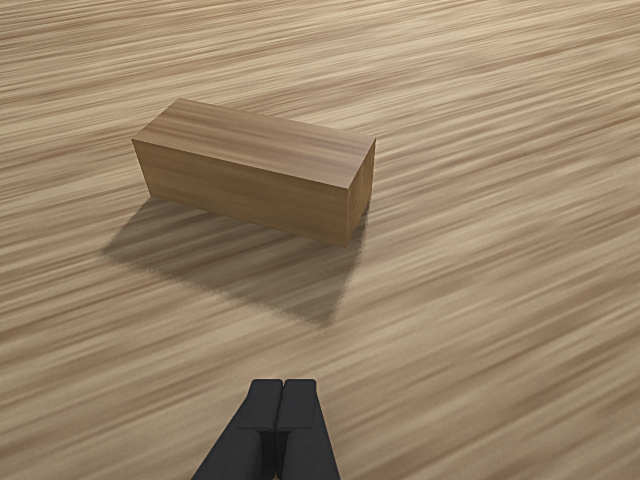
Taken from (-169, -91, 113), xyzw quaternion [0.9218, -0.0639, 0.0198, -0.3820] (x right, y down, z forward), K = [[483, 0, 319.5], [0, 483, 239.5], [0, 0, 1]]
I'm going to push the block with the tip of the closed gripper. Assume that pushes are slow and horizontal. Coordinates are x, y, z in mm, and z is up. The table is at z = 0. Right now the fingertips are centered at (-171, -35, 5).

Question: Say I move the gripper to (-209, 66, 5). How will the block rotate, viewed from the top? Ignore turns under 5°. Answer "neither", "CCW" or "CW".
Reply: CW

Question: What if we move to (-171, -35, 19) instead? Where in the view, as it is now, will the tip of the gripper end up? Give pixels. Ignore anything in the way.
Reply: (279, 367)

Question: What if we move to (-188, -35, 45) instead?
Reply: (175, 304)
